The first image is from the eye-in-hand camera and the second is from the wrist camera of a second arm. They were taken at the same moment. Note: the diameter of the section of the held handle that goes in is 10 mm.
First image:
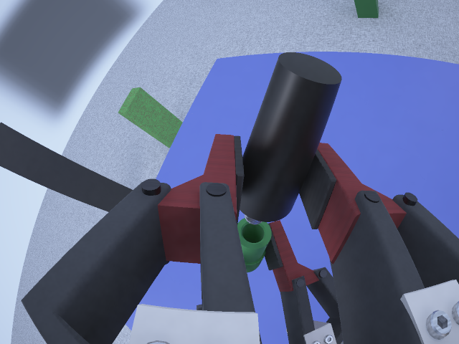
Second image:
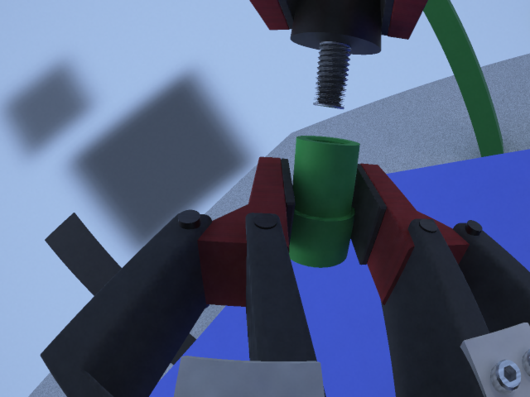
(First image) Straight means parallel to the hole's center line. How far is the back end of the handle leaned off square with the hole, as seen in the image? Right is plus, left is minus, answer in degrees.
2.8°
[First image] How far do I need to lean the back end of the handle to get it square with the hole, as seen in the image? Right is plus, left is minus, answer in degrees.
-2.8°
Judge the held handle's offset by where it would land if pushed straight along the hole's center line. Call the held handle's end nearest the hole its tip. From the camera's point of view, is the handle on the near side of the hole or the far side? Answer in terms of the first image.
The far side.
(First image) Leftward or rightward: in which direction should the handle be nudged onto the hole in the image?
Rightward
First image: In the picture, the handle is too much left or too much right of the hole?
Too much left
